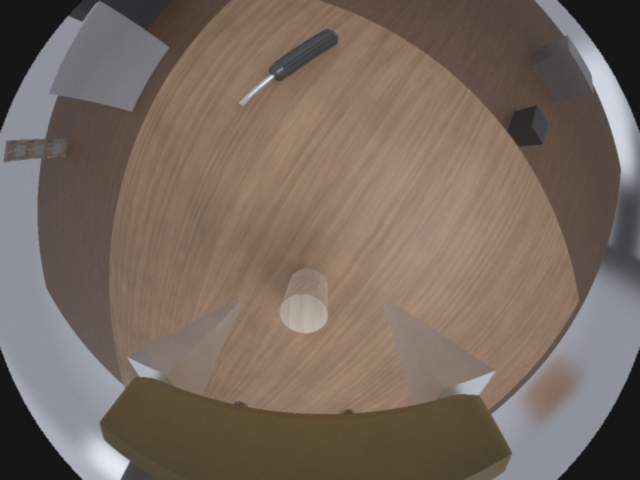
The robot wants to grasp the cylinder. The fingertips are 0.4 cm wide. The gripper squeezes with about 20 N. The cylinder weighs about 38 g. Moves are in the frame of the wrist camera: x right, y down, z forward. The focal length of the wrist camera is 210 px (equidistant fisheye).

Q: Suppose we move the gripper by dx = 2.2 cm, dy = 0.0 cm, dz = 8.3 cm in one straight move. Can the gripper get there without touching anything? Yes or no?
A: No
